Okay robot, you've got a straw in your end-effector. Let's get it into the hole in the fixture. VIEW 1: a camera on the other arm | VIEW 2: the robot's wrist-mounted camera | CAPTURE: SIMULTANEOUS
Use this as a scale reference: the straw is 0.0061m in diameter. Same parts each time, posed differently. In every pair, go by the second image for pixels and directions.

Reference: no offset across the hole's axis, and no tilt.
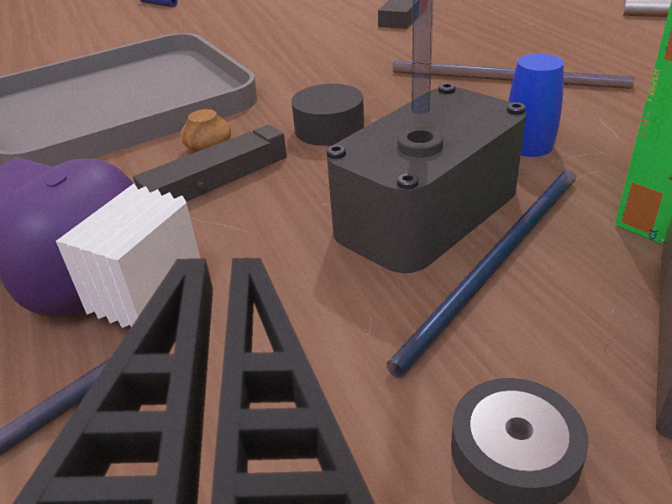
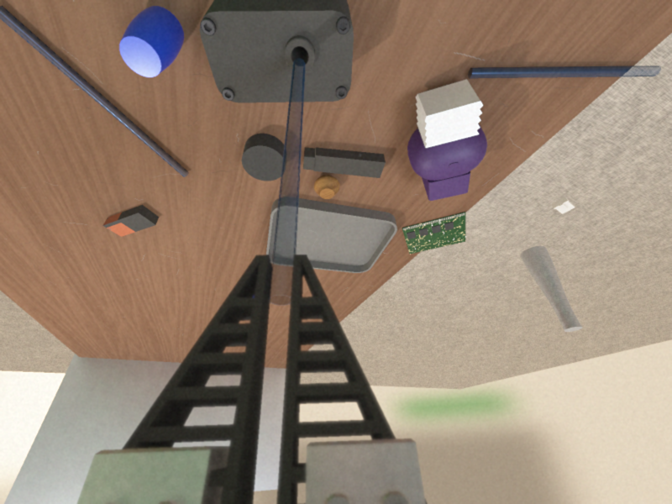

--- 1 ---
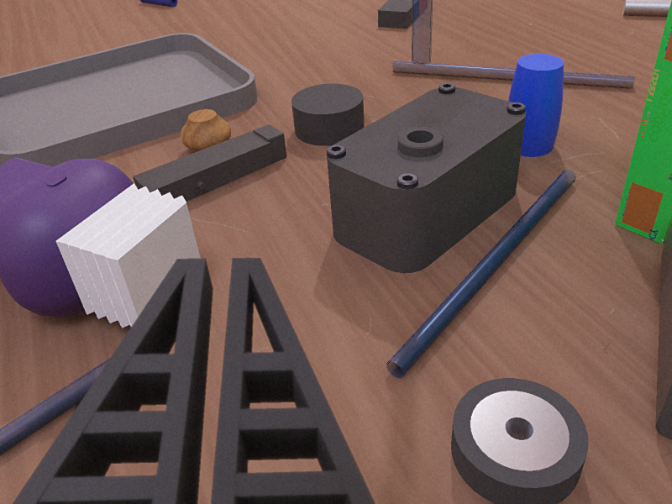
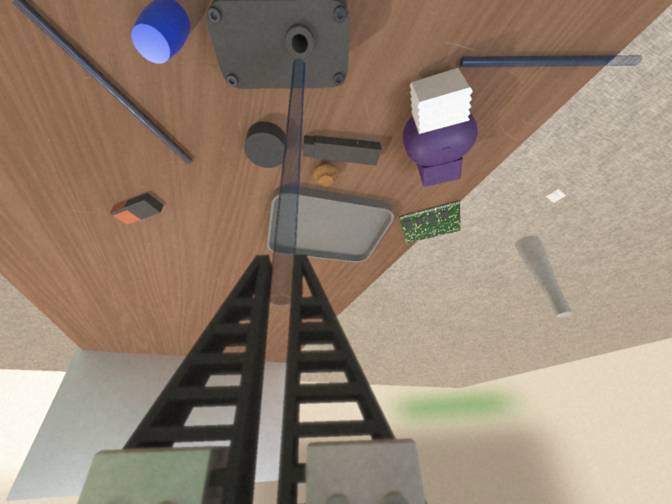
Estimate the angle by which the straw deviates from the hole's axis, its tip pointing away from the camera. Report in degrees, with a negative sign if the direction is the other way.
0
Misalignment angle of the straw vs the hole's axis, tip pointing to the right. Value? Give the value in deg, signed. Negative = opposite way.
0

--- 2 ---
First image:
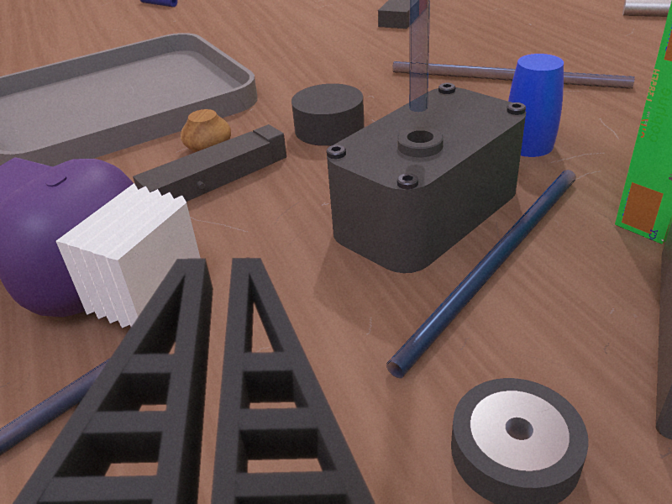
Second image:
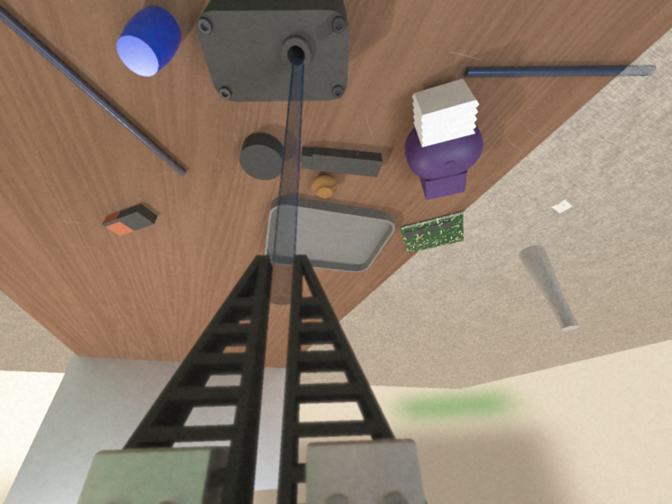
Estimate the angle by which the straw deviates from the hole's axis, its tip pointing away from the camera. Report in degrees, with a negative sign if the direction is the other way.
0
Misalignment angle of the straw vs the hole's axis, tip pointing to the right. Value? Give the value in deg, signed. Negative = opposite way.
0
